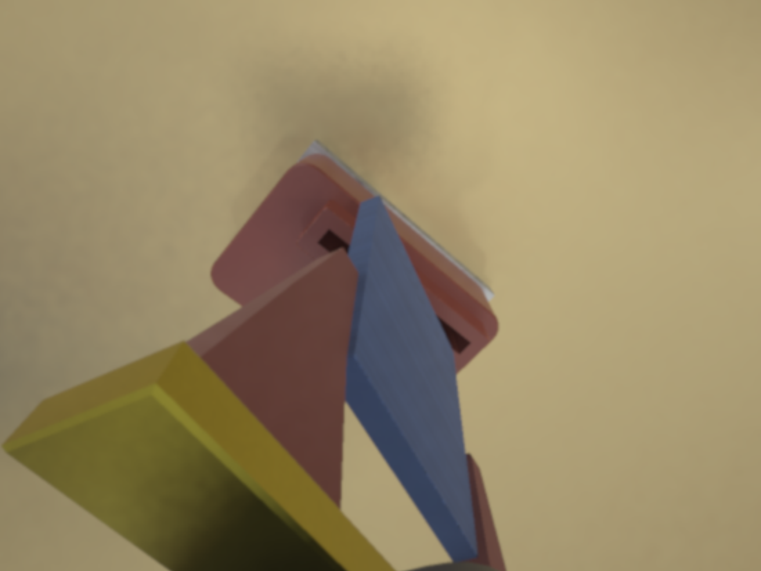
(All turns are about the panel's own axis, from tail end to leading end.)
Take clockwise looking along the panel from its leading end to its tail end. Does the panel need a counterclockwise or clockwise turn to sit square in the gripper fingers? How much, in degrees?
Clockwise, 3.2 deg

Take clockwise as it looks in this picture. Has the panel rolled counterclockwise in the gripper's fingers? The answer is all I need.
No

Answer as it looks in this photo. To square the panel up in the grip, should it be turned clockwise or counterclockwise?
Counterclockwise

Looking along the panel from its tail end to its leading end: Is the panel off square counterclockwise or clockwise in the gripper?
Clockwise
